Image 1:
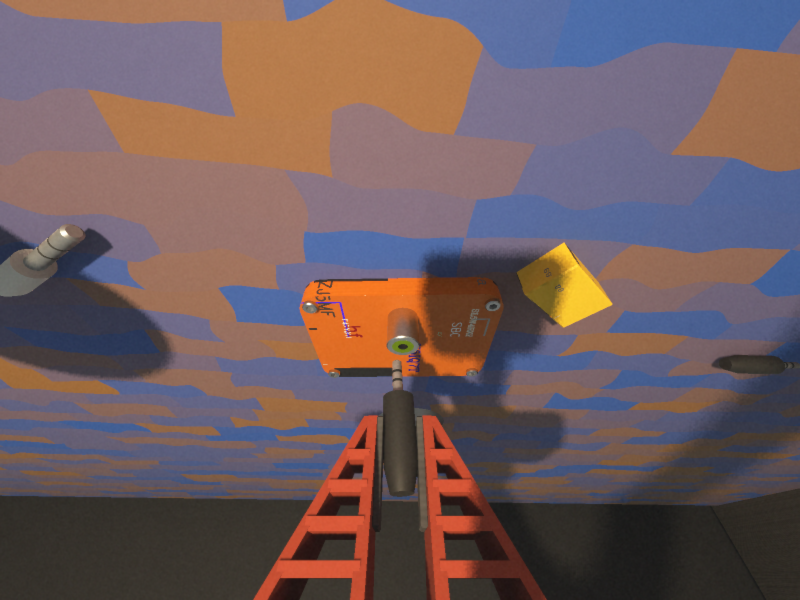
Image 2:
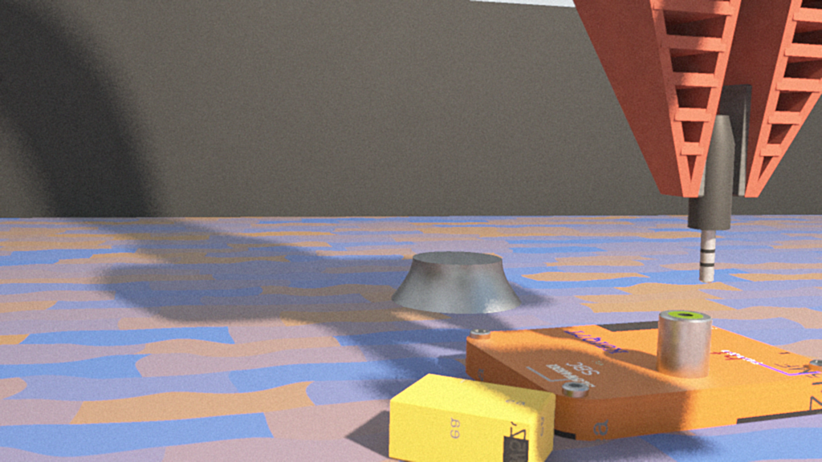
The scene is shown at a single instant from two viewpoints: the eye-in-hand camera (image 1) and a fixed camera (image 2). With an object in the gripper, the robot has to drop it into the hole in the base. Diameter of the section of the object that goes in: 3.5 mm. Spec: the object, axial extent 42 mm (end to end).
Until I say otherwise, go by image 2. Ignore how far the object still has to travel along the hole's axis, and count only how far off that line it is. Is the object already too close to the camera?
Yes

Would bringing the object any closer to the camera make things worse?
Yes

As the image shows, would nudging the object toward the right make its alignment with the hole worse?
Yes

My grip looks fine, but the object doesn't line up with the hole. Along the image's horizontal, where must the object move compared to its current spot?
To the left of it.

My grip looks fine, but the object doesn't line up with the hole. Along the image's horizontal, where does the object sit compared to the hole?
To the right of it.

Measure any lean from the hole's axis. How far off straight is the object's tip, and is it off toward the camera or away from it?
2.6°, away from the camera

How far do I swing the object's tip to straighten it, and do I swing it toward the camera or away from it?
2.6°, toward the camera
